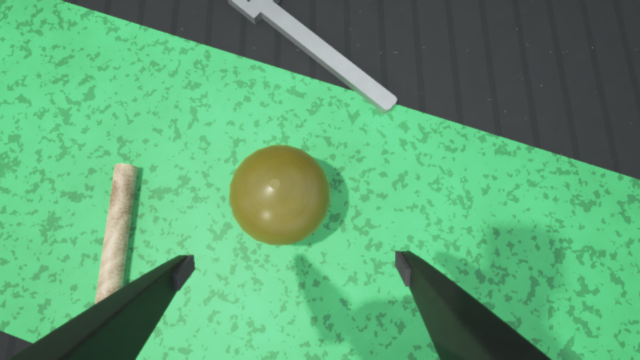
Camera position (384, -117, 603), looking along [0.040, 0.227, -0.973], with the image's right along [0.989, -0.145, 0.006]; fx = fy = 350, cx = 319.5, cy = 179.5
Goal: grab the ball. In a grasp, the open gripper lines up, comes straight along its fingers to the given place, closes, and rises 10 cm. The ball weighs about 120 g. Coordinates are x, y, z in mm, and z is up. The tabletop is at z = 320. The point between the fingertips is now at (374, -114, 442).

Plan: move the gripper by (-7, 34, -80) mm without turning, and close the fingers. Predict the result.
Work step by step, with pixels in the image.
Open fingertips: (220, 213) and (350, 211)
Their height above the table: 42 mm
Way in: clear.
The fingers overlap it by 23 mm from their tips.
Width at the pads: 64 mm
Once gripped, the pads press on it about 20° from head-on.
Weight: about 120 g
Center of mass: (280, 194)
The pads can hold that.
Answer: It's held firmly, and lifts cleanly.
